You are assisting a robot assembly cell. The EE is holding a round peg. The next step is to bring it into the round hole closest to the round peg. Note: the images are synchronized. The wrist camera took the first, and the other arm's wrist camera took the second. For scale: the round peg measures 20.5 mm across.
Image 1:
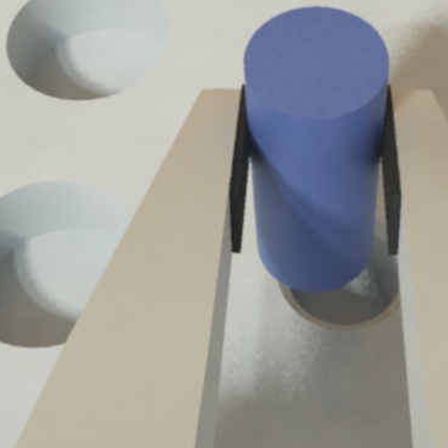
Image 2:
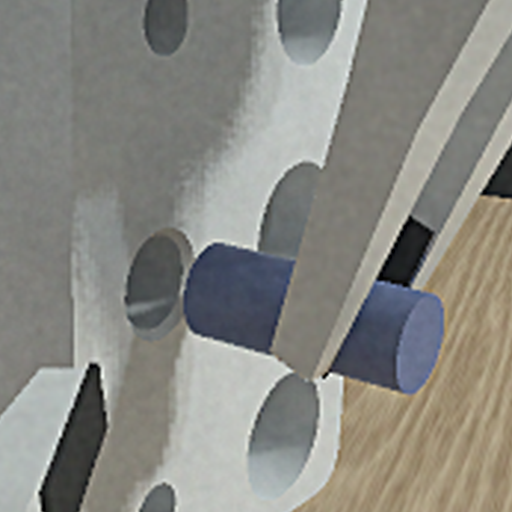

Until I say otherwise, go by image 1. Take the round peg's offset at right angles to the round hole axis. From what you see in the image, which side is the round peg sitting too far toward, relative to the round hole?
The left
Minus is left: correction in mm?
5.4 mm
